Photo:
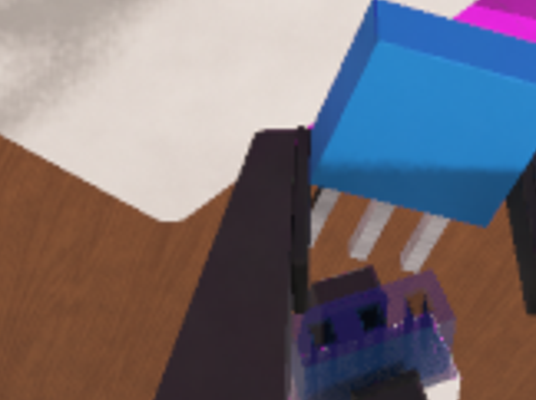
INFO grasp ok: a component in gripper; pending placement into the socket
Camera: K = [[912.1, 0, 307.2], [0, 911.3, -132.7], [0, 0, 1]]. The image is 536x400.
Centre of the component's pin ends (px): [356, 251]
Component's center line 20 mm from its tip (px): [409, 155]
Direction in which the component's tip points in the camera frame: [-0.32, 0.83, 0.46]
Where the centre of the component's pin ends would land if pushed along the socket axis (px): [355, 321]
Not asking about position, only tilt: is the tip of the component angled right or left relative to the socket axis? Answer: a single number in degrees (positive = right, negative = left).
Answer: -19
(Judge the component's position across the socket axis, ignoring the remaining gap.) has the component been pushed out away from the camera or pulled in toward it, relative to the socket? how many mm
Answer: pulled in toward the camera, 1.0 mm
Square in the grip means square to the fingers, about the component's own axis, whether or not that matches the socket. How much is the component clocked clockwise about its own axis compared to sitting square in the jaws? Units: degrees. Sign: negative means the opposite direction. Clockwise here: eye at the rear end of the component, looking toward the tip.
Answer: -1
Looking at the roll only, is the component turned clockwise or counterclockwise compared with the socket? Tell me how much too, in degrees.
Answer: 19° clockwise
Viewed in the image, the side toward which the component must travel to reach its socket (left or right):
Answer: Right
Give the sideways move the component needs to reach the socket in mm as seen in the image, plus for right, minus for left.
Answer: +2.5 mm
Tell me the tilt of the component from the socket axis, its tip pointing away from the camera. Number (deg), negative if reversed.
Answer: -7
